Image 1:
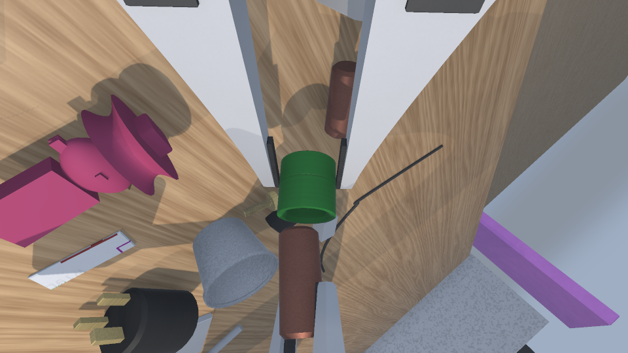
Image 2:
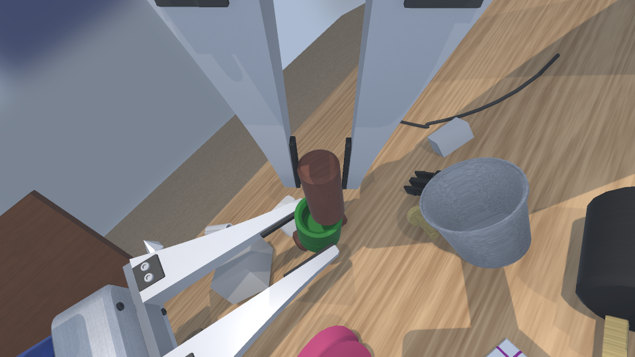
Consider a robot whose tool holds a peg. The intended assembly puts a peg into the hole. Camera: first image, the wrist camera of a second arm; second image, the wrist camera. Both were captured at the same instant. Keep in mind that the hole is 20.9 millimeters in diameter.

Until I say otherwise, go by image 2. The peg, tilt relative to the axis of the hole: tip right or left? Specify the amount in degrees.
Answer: Right, 6°
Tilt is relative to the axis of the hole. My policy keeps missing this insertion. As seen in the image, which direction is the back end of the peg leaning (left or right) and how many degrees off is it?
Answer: Left, 6 degrees
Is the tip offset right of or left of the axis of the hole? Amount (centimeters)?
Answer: Right, 0.56 cm
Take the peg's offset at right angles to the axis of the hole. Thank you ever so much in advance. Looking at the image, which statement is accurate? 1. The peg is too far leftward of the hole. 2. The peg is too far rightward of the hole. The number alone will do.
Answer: 2
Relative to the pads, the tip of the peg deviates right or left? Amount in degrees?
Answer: Right, 6°
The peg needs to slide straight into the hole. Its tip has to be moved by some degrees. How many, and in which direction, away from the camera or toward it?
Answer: 2 degrees, away from the camera.
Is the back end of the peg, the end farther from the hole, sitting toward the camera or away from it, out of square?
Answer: Away from it
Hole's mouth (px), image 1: (306, 215)
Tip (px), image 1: (298, 231)
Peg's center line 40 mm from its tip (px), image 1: (302, 318)
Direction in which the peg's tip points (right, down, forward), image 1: [-0.06, -0.88, 0.47]
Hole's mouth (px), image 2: (318, 214)
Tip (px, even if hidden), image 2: (327, 211)
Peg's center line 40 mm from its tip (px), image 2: (319, 173)
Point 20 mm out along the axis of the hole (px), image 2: (317, 199)
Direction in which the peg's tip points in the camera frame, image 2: [0.12, 0.55, 0.83]
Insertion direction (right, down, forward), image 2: [0.02, 0.52, 0.86]
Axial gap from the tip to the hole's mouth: 0.68 cm
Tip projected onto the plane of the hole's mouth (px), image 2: (327, 216)
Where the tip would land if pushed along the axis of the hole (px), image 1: (299, 218)
